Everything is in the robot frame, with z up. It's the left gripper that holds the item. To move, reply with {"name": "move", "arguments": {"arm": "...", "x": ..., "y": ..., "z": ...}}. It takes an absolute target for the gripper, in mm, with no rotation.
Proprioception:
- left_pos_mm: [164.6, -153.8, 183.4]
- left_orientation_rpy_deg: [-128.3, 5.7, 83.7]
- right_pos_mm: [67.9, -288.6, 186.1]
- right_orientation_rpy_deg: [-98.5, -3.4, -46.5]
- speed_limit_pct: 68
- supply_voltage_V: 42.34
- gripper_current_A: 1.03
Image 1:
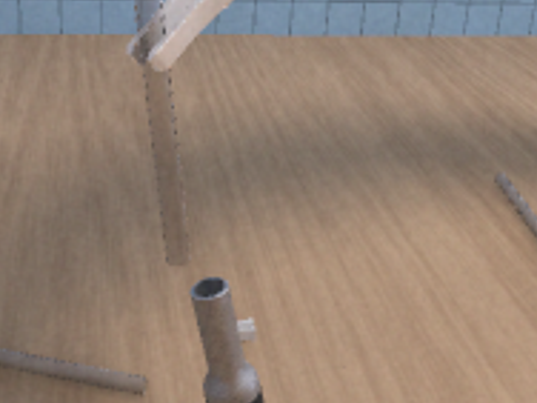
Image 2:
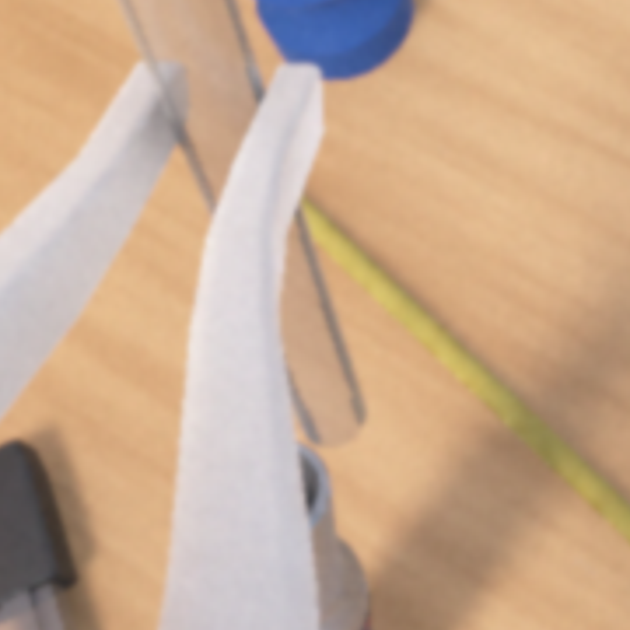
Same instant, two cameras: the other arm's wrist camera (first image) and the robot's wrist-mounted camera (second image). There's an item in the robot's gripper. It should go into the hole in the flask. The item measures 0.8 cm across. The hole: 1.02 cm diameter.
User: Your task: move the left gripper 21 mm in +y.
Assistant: {"name": "move", "arguments": {"arm": "left", "x": 164.6, "y": -132.8, "z": 183.4}}
